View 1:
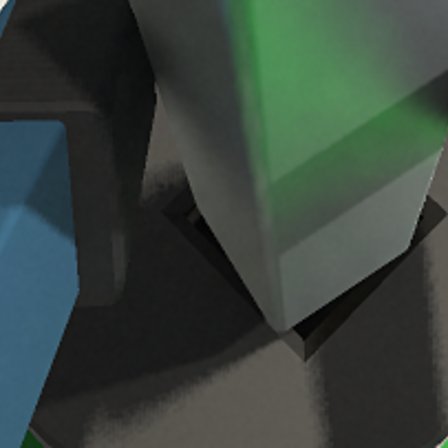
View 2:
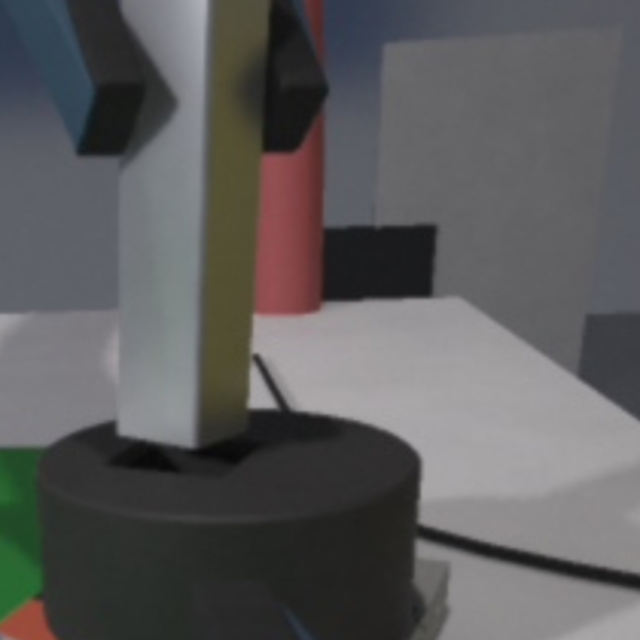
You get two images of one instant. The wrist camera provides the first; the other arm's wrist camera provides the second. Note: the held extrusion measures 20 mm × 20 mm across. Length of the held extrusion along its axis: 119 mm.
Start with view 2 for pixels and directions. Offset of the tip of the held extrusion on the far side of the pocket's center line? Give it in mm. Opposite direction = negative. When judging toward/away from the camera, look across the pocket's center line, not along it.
2
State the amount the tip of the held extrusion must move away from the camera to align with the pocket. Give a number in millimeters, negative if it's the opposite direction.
-2
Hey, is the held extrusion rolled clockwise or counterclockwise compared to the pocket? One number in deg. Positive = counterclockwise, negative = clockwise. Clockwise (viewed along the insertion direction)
-12
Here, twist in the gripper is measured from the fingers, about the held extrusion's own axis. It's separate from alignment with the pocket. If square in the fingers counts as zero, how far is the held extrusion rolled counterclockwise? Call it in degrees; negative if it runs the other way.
32
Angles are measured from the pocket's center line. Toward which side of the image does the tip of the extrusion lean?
Left
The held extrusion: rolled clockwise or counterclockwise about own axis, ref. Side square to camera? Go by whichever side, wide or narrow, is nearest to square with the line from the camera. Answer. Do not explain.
clockwise
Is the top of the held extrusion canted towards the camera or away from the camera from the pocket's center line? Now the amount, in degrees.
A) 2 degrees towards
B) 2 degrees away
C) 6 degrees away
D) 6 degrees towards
B
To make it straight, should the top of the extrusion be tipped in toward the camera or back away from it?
It should be tipped 2 degrees in toward the camera.
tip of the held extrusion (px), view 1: (302, 221)
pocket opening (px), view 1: (305, 212)
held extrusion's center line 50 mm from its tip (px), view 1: (300, 111)
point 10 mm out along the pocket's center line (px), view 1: (308, 194)
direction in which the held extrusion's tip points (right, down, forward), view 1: [-0.01, 0.39, 0.92]
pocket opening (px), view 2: (184, 453)
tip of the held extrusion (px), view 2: (182, 431)
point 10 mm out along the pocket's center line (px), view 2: (183, 406)
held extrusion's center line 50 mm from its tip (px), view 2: (190, 173)
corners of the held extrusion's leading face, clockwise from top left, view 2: (114, 433), (170, 416), (250, 429), (196, 448)
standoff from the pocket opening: 4 mm
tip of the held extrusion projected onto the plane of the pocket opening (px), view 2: (182, 451)
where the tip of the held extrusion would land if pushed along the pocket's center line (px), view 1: (300, 228)
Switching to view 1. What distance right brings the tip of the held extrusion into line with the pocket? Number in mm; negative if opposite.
1
